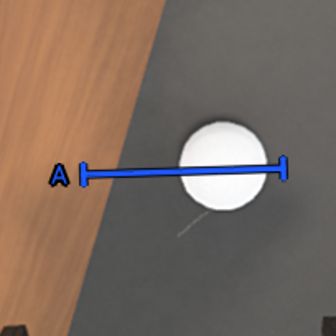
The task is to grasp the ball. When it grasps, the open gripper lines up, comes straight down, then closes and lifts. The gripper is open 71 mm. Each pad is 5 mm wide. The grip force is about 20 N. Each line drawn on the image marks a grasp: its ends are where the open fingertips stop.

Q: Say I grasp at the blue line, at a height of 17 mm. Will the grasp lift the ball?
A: Yes
